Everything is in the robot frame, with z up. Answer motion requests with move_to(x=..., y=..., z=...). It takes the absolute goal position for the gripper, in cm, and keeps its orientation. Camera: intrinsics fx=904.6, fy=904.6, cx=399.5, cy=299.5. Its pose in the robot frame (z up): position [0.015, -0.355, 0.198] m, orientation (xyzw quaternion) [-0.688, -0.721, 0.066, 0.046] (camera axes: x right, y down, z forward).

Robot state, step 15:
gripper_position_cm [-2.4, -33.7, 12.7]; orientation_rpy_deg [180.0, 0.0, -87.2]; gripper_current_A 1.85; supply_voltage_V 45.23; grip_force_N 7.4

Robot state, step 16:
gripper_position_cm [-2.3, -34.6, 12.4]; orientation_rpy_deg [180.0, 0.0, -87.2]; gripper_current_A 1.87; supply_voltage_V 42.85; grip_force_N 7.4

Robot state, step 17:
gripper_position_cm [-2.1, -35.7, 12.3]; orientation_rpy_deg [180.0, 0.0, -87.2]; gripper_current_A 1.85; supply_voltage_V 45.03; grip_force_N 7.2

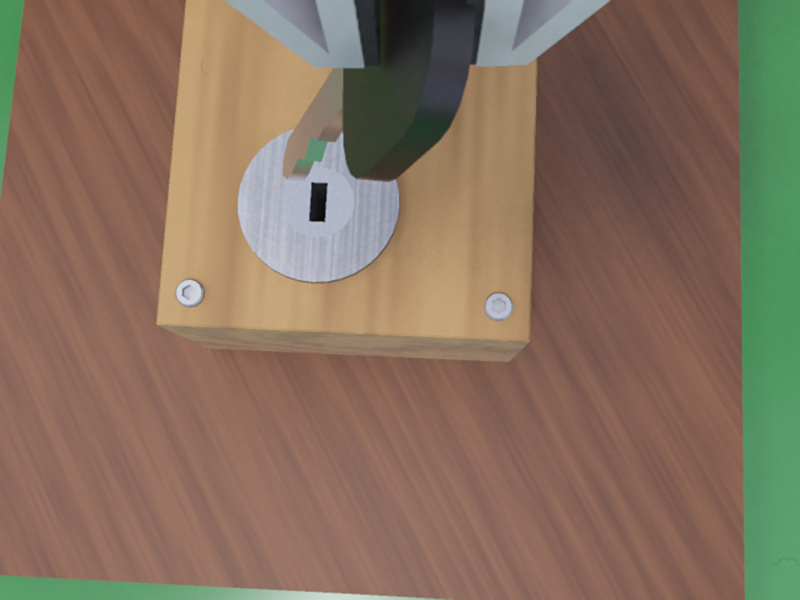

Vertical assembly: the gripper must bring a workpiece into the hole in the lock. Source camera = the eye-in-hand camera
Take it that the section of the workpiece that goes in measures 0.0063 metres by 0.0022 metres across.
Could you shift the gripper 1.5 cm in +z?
move_to(x=-2.1, y=-35.7, z=13.8)
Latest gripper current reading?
1.85 A
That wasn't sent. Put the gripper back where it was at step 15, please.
move_to(x=-2.4, y=-33.7, z=12.7)
